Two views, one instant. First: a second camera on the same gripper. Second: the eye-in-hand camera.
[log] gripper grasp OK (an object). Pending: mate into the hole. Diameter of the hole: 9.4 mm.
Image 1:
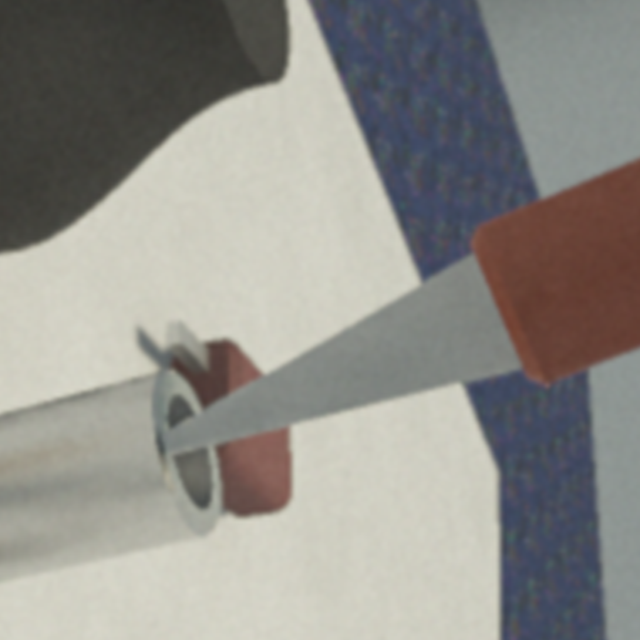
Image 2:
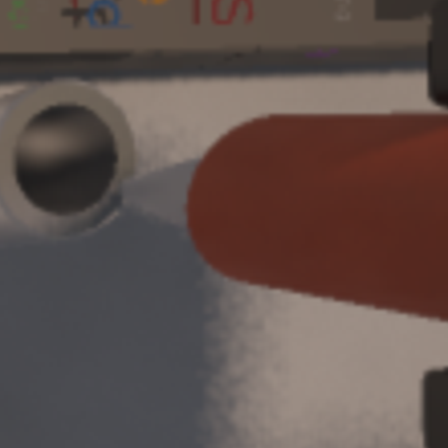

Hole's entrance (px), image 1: (190,451)
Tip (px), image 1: (167,444)
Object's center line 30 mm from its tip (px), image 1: (562,284)
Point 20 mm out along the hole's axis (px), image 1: (445,389)
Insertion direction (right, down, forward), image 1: [-0.89, 0.24, 0.40]
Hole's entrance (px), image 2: (65,159)
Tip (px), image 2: (129,188)
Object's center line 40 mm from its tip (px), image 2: (365,209)
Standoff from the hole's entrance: 0.3 mm
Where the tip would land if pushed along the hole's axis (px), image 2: (127,188)
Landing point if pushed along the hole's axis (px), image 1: (163,445)
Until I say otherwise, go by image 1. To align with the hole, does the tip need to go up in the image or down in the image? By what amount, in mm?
Down, 1.0 mm
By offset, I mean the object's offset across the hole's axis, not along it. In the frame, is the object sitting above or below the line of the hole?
Above
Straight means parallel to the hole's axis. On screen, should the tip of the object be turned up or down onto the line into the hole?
up
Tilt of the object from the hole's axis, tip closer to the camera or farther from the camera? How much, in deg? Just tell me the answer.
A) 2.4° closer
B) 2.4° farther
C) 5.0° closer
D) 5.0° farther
C
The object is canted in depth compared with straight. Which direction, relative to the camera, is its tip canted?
Toward the camera
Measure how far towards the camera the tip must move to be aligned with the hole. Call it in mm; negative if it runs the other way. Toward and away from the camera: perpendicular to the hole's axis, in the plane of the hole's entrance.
-6.2
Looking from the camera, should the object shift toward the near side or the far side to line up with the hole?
Far side
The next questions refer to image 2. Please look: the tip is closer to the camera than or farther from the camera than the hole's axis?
Farther
